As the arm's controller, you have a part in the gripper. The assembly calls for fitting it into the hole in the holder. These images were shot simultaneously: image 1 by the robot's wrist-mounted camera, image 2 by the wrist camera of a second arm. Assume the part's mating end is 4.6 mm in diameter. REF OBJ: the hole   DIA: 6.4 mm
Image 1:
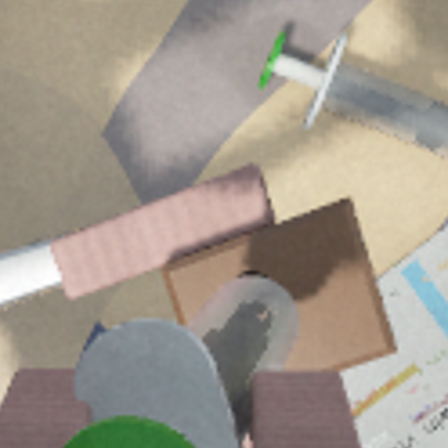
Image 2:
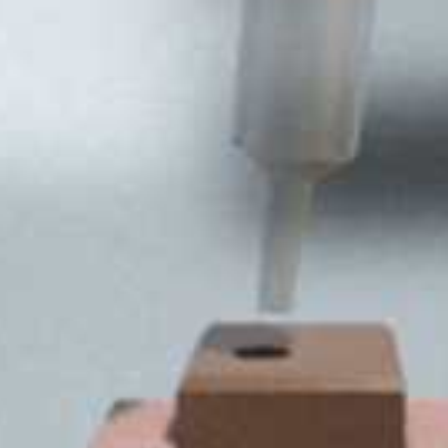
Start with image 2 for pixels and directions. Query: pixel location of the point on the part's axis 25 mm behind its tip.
(302, 55)

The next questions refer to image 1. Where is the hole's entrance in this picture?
(251, 293)

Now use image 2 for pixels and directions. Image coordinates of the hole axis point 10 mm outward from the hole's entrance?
(261, 255)

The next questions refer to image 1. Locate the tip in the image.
(270, 296)

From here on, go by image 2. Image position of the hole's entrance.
(261, 353)

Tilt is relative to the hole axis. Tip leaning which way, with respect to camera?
Away from the camera.

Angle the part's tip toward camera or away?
toward

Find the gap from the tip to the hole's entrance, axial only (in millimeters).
4.1 mm

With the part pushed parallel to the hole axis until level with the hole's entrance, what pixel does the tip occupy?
(273, 347)

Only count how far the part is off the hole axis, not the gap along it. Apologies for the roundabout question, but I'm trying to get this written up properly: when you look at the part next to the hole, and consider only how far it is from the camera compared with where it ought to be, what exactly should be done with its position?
Move it closer to the camera

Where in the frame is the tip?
(273, 309)

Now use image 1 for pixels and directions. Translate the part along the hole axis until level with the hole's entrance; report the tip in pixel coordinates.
(272, 294)

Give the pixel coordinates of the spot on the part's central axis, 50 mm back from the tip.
(200, 398)

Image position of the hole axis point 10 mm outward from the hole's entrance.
(245, 298)

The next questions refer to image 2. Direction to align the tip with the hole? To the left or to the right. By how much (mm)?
Left, 1.3 mm

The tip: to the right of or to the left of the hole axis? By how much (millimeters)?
Right, 1.3 mm

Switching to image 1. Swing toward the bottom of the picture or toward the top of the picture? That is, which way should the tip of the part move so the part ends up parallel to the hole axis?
Down
